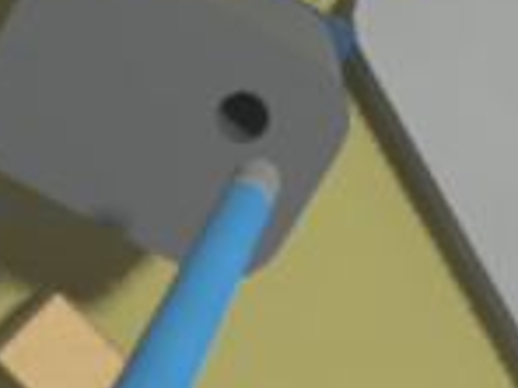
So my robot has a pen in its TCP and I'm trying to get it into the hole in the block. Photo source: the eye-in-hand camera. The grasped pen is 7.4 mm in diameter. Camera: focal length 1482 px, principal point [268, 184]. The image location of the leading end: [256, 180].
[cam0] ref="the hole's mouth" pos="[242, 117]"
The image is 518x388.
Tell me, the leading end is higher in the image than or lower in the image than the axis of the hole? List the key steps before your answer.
Leading end at [256, 180], hole at [242, 117]
Gap along the axis ≈ 44.3 mm
Pushed straight in, it lands at [255, 107]
Its miss has a component of 10.2 px toward the top of the picture
Scale that way ≈ 5.41 px/mm
Offset = 10.2 / 5.41 = 1.9 mm
Answer: higher

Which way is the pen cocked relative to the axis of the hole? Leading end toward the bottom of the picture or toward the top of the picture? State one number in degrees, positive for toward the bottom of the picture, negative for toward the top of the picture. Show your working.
Leading end at [256, 180]
50 mm back along its center line: [197, 298]
If it were straight, that would be at [258, 305]
The difference has a component of 5.1 px toward the top of the picture
At about 7.89 px/mm, that's 5.1 / 7.89 = 0.6 mm
Its rear end leans asin(0.6 / 50) = 1° that way, so its leading end points toward the bottom of the picture
Answer: 1

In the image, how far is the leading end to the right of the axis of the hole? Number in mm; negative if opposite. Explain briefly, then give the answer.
Leading end at [256, 180], hole at [242, 117]
Gap along the axis ≈ 44.3 mm
Pushed straight in, it lands at [255, 107]
Its miss has a component of 12.9 px to the right
Scale that way ≈ 5.59 px/mm
Offset = 12.9 / 5.59 = 2.3 mm
Answer: 2.3

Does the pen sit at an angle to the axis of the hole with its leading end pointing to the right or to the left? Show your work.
Leading end at [256, 180]
50 mm back along its center line: [197, 298]
If it were straight, that would be at [258, 305]
The difference has a component of 61.8 px to the left
At about 8.49 px/mm, that's 61.8 / 8.49 = 7.3 mm
Its rear end leans asin(7.3 / 50) = 8° that way, so its leading end points to the right
Answer: right

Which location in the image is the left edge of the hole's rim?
[215, 117]

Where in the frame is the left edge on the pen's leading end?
[239, 179]

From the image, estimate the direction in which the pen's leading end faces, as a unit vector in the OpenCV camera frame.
[0.13, -0.28, 0.95]

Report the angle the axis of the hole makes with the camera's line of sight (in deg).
15 degrees

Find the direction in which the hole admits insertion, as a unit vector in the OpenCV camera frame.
[-0.01, -0.30, 0.95]
